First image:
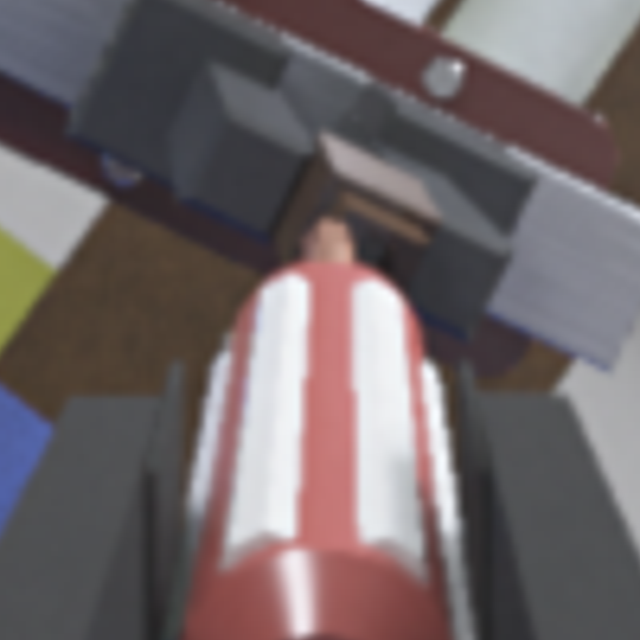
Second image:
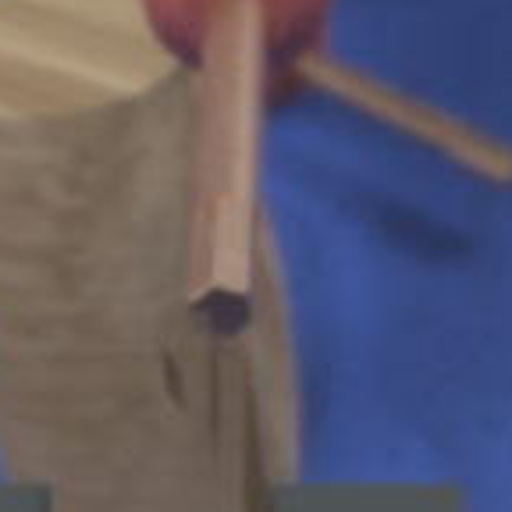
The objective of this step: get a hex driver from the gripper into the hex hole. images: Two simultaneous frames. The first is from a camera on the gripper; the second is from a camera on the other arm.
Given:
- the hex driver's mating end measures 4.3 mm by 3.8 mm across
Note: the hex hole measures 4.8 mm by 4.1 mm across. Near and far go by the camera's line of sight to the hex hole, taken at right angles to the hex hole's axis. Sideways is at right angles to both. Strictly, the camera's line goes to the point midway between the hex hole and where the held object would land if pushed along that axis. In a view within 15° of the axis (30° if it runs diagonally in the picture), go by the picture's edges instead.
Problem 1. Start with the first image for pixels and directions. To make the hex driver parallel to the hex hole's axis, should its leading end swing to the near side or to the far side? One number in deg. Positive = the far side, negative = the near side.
-5
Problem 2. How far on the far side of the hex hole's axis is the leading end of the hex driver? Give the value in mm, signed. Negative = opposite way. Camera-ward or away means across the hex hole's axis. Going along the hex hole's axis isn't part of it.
-4.4
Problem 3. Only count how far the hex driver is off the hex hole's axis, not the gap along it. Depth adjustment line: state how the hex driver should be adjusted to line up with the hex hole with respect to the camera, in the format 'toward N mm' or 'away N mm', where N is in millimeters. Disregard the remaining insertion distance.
away 4.4 mm
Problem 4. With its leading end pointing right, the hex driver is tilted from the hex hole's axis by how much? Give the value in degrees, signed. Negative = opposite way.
4
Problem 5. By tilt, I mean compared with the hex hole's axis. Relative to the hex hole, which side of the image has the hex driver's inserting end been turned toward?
Right
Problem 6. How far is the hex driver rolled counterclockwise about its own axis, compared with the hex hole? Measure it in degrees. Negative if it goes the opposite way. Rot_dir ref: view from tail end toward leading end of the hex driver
16
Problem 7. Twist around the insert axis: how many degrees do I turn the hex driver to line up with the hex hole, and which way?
16°, clockwise
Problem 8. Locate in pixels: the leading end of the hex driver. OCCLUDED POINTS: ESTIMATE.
[328, 242]
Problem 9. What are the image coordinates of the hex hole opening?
[370, 262]
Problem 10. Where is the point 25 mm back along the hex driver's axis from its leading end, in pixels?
[326, 304]
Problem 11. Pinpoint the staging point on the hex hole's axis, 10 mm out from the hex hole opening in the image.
[382, 291]
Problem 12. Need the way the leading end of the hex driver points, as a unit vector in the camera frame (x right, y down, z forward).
[-0.02, -0.01, 1.00]
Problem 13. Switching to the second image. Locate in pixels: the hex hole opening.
[139, 367]
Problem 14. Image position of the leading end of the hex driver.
[221, 311]
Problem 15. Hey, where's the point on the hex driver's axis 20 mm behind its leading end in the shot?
[229, 146]
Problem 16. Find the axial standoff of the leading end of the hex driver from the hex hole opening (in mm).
4.5
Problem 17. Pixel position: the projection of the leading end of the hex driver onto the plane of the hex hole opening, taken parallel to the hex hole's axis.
[227, 352]
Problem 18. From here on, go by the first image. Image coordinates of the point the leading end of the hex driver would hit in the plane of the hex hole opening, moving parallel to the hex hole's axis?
[323, 230]
